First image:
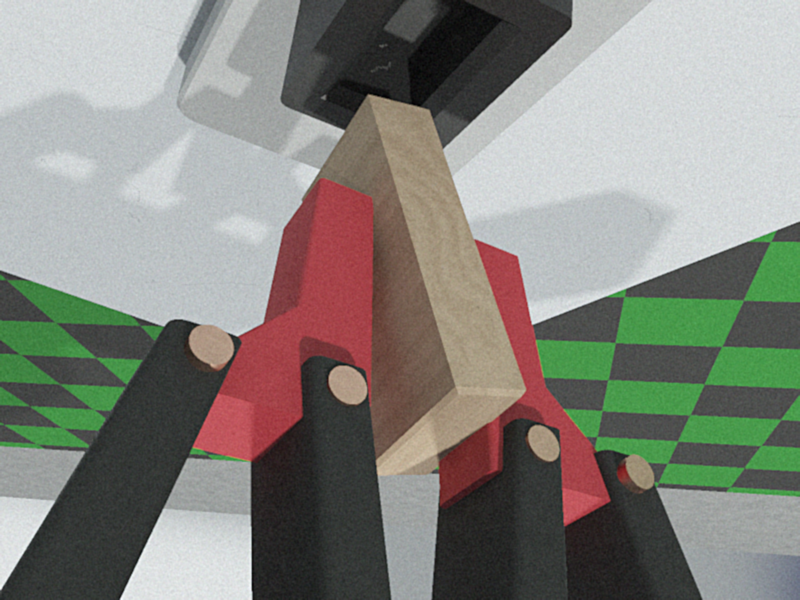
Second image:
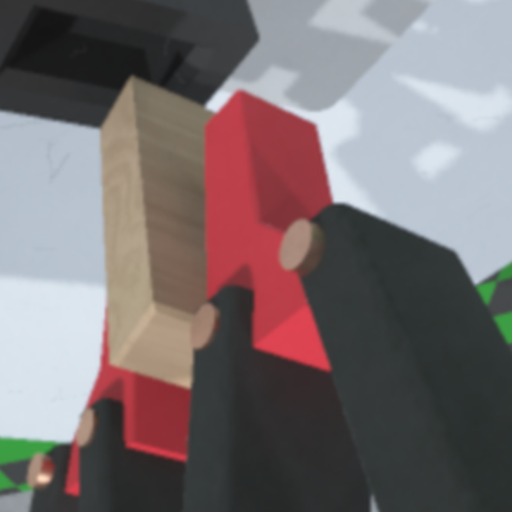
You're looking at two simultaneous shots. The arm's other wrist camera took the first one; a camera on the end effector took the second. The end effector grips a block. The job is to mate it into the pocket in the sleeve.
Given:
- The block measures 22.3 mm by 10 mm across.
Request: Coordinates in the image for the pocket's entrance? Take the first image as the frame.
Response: [414, 65]
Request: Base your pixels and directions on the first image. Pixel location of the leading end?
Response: [361, 153]
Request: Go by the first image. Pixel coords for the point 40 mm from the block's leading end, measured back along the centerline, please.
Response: [428, 391]
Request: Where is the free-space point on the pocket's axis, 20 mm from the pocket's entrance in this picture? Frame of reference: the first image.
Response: [400, 184]
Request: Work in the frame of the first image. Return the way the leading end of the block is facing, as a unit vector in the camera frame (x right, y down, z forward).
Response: [-0.23, -0.83, 0.52]
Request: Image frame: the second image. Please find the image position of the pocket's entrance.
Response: [104, 65]
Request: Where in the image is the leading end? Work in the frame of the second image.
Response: [184, 130]
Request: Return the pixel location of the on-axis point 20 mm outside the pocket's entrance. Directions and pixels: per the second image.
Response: [126, 178]
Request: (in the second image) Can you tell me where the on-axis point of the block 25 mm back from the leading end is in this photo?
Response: [202, 240]
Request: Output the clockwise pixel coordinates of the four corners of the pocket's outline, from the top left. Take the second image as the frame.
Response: [42, 17], [199, 55], [158, 108], [7, 78]
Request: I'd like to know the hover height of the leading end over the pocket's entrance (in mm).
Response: 8.3 mm
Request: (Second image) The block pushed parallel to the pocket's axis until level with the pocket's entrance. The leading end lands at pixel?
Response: [173, 87]
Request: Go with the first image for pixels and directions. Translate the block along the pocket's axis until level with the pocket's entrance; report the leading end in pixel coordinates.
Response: [368, 108]
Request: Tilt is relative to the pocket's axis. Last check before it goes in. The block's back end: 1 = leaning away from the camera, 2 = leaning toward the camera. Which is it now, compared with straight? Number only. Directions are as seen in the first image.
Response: 2
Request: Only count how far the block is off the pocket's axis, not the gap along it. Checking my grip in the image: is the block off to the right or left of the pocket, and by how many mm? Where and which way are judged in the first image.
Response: Left, 5.8 mm
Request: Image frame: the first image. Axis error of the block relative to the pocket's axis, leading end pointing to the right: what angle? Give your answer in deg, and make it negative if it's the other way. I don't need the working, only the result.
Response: -18
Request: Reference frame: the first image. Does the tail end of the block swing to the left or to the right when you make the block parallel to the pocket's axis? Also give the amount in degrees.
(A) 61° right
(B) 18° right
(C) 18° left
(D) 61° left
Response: C
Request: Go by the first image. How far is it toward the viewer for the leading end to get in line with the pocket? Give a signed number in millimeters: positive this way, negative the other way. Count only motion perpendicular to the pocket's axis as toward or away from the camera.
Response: 10.8
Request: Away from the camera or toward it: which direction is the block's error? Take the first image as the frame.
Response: Away from the camera.
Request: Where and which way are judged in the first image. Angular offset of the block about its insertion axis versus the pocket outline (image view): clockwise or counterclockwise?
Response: clockwise
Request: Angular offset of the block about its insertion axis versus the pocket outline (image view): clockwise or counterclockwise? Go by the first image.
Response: clockwise
